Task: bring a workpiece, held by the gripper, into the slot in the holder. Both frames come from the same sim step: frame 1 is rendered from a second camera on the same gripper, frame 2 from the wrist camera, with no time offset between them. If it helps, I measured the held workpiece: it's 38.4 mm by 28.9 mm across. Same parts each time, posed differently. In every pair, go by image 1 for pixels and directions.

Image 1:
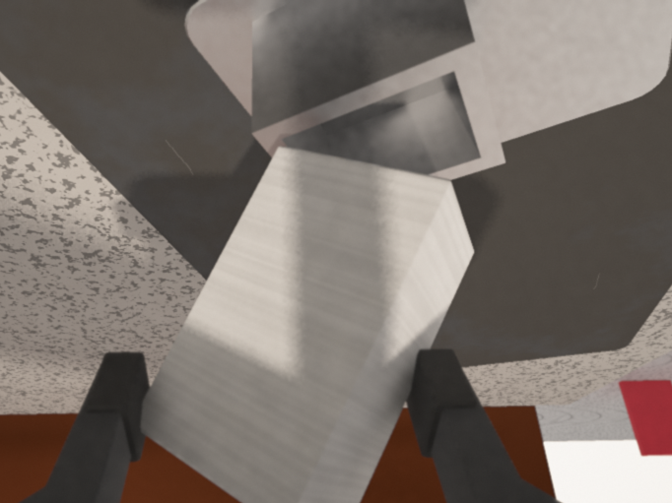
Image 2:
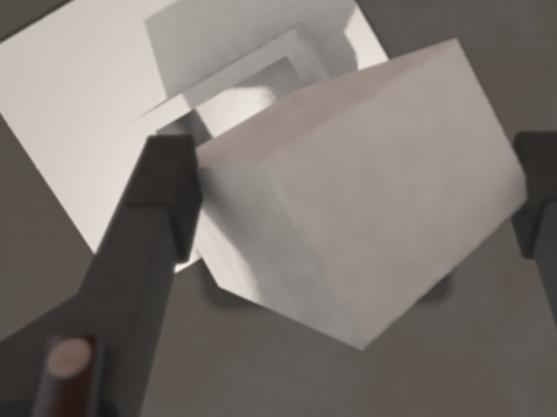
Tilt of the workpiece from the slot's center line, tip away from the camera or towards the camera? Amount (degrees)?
Towards, 9°

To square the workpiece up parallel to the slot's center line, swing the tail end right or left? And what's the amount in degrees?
Right, 31°

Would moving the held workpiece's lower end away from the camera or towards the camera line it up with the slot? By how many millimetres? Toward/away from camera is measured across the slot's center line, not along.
Away, 6 mm
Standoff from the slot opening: 18 mm

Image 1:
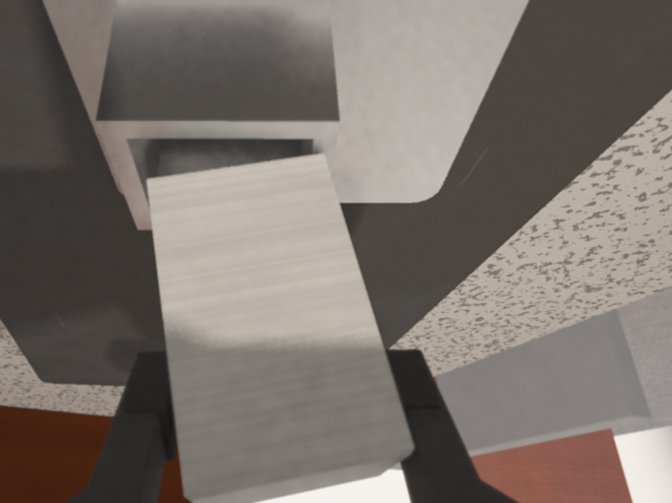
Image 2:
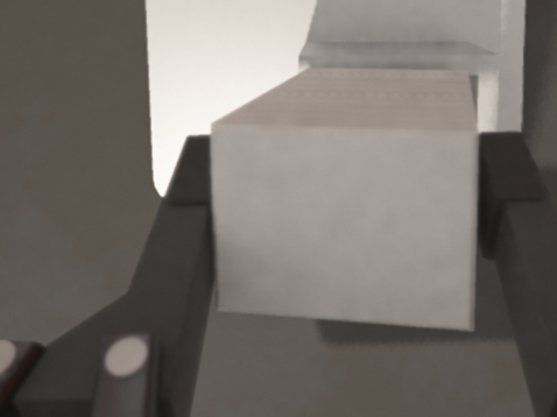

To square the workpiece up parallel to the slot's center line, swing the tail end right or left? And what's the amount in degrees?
Left, 10°

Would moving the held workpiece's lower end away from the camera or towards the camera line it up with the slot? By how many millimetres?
Towards, 3 mm
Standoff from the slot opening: 4 mm

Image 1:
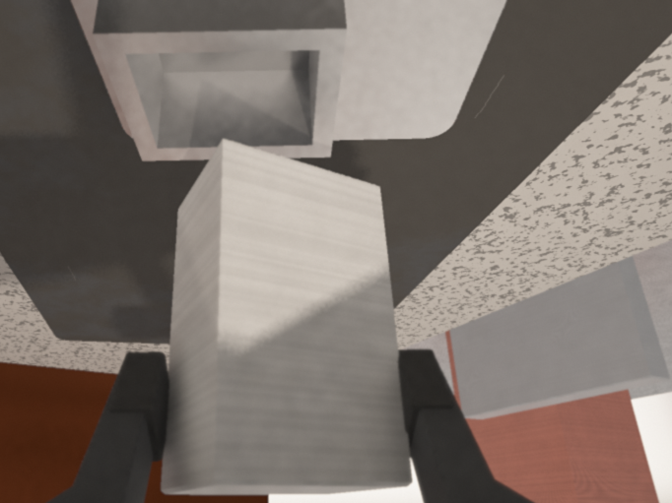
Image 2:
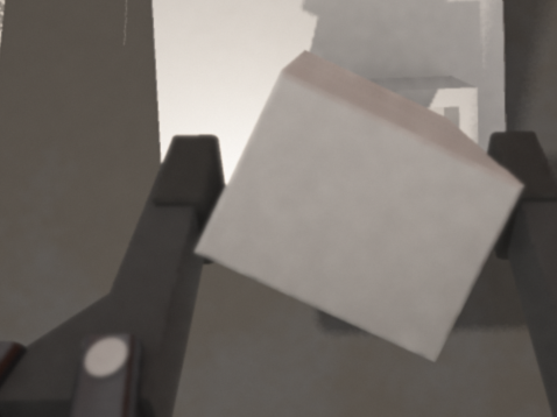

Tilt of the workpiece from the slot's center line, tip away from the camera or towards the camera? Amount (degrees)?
0°

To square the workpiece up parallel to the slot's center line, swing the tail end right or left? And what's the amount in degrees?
0°

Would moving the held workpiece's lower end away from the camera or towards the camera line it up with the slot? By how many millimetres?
Towards, 11 mm
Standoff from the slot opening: 18 mm
